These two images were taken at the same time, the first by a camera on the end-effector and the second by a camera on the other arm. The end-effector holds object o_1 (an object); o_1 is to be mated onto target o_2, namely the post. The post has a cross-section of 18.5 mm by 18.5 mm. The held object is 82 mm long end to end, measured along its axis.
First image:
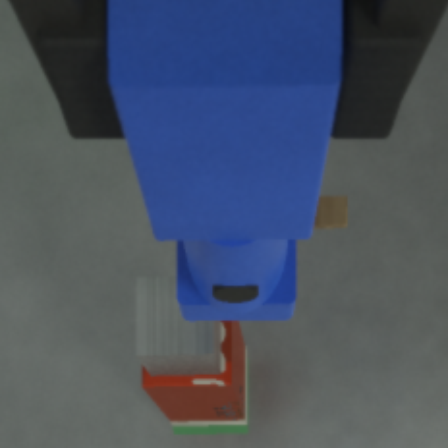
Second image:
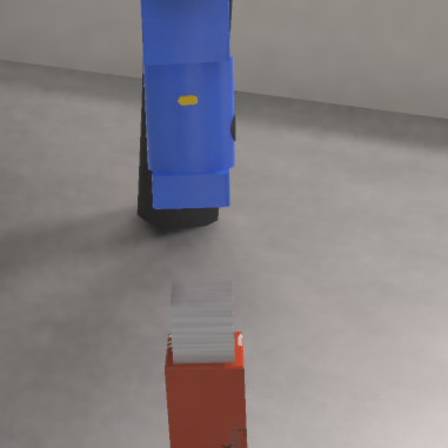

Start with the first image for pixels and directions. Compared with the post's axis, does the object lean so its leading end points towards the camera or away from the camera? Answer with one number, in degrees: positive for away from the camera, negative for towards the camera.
2

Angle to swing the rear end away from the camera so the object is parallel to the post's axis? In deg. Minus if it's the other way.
2

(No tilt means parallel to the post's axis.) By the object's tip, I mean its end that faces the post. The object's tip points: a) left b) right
a

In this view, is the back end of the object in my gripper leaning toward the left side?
No
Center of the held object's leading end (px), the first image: (237, 264)
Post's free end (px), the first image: (174, 315)
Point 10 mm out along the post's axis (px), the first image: (167, 300)
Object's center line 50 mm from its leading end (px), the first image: (231, 132)
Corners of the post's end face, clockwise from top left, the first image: (135, 277), (213, 274), (213, 353), (135, 355)
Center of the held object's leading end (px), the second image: (192, 198)
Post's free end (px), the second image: (201, 293)
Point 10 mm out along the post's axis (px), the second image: (199, 262)
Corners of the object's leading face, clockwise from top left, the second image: (157, 190), (229, 188), (230, 207), (152, 209)
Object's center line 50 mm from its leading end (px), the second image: (187, 34)
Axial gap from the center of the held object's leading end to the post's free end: 25 mm
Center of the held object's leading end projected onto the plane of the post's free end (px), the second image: (196, 271)
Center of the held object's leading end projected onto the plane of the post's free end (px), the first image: (246, 305)
